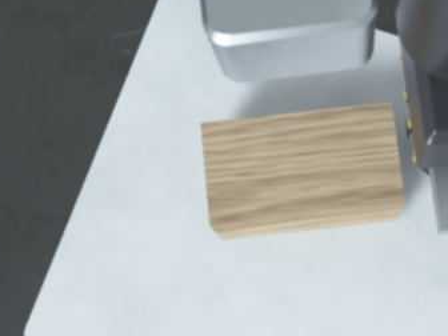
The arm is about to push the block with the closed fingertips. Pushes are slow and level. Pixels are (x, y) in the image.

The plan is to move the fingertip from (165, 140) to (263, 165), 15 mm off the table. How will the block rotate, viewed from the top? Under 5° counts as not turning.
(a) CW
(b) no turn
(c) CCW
b
